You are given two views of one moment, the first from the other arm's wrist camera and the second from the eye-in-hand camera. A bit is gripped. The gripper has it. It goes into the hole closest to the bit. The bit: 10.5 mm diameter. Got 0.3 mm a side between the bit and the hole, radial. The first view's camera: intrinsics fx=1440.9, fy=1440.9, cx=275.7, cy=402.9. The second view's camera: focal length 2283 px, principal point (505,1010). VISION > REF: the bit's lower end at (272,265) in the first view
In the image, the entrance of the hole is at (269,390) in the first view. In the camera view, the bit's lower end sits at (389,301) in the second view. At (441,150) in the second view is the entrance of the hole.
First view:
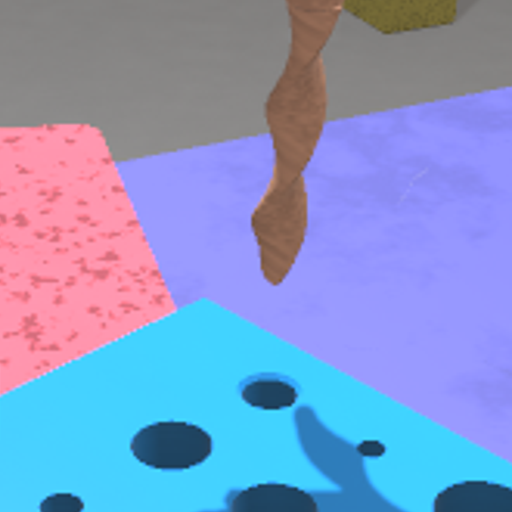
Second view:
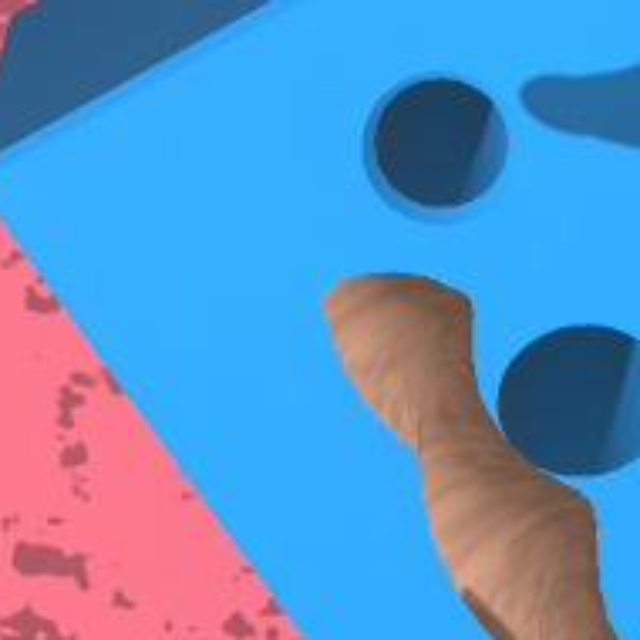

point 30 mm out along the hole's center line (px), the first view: (276,257)
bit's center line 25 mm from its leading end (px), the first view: (287,166)
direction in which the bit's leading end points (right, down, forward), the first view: [-0.11, 0.63, 0.77]
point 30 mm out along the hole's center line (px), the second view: (444,337)
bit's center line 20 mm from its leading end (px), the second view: (470,448)
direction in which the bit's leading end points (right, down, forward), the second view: [-0.31, -0.70, 0.64]
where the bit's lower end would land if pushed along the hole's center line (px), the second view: (391,141)
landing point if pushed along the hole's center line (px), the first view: (267,379)

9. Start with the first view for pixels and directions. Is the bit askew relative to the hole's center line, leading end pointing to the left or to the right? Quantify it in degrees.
4.2 degrees left

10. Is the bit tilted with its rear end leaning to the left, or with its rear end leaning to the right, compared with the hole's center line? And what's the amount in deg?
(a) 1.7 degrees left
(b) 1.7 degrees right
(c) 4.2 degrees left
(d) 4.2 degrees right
d

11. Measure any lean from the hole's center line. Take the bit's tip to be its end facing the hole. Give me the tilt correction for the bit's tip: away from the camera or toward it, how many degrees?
Toward the camera, 15.9°

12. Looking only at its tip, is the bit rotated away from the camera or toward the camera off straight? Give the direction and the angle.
Away from the camera, 15.9°

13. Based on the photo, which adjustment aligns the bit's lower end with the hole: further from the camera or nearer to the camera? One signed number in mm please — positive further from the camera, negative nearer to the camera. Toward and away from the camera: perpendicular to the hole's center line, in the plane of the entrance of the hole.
-4.1

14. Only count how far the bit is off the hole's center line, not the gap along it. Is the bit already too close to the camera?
No
